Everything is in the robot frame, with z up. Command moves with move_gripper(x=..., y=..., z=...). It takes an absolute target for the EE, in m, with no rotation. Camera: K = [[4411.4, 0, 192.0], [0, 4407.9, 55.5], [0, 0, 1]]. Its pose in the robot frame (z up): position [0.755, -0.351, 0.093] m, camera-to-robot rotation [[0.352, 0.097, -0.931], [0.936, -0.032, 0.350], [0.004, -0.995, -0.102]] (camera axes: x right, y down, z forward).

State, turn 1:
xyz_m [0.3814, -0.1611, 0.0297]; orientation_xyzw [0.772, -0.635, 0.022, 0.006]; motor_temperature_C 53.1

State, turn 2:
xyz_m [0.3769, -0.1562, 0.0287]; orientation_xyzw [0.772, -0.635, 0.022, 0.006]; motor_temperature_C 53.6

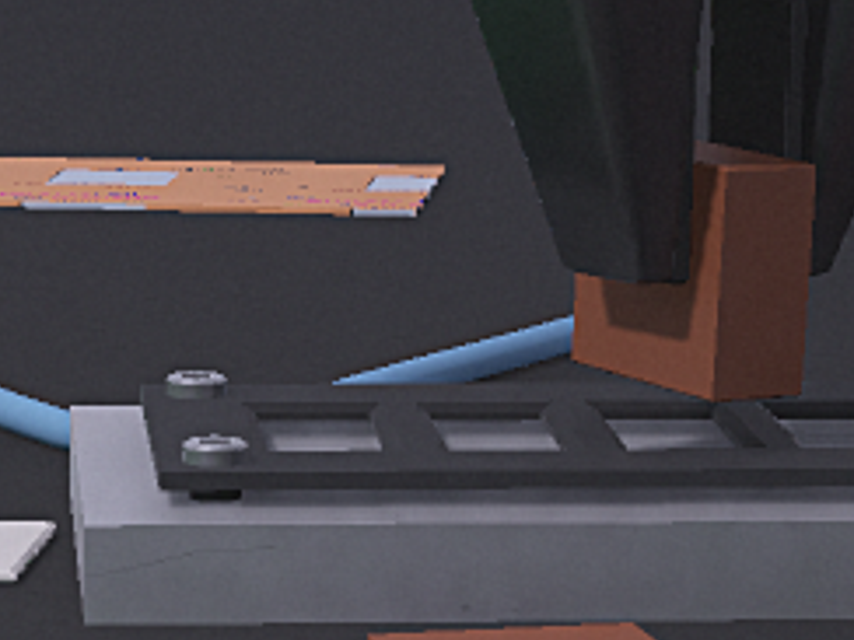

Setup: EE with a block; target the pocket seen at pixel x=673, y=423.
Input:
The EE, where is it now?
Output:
[0.3769, -0.1562, 0.0287]
